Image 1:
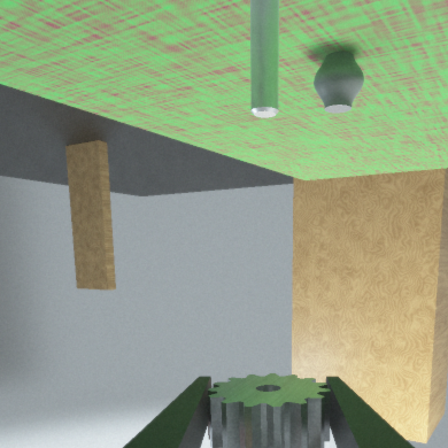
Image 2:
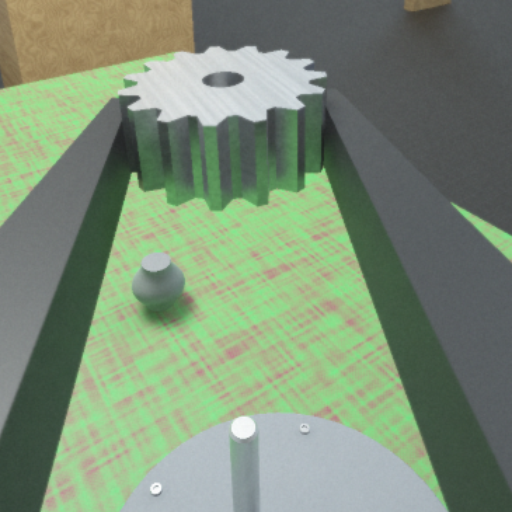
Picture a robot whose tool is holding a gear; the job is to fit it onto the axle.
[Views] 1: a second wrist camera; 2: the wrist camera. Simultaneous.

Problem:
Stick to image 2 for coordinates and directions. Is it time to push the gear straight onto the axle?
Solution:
Not yet. Shift the gear 1 mm right and 1 mm to the near side. Then guide it straight on.
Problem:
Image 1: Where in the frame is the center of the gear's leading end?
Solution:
(268, 388)
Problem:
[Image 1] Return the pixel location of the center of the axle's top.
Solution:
(264, 114)
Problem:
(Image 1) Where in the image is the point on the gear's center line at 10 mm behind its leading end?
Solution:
(268, 415)
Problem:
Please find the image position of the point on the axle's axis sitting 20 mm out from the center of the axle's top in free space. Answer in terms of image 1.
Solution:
(264, 180)
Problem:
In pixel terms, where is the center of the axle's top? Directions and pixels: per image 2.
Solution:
(243, 427)
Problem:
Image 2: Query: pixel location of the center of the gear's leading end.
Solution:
(227, 154)
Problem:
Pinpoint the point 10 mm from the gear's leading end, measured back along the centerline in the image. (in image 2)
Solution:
(225, 114)
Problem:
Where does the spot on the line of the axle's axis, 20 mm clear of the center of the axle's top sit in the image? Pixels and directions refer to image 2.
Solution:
(241, 378)
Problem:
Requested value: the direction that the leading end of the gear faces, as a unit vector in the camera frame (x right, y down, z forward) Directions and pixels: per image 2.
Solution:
[0.04, 0.90, 0.44]
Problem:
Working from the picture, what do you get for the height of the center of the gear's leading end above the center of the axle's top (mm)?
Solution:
90 mm
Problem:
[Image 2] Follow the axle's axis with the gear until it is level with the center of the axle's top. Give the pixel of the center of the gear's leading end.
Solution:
(239, 424)
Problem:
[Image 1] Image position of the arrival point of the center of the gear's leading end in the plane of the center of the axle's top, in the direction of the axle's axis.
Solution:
(268, 115)
